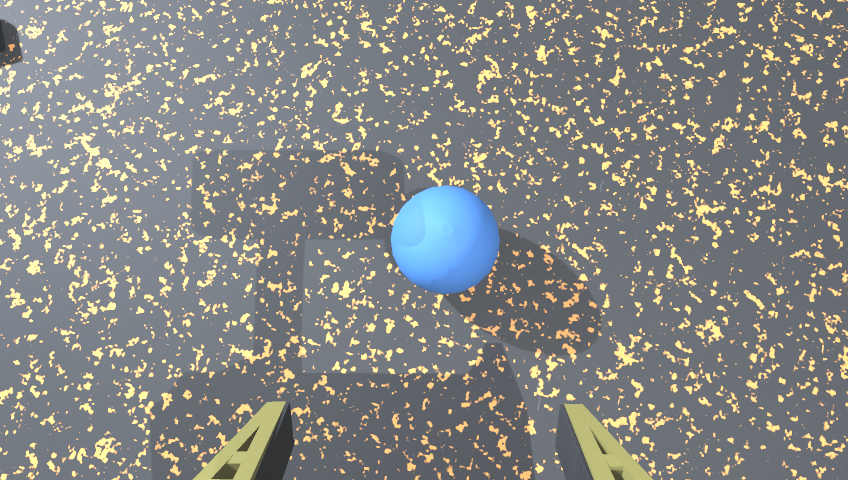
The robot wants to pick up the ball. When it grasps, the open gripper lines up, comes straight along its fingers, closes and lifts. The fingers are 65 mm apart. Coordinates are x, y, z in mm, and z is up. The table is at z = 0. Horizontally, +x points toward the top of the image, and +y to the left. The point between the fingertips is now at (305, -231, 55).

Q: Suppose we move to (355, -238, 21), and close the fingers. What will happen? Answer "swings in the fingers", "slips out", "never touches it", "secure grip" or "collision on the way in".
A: secure grip
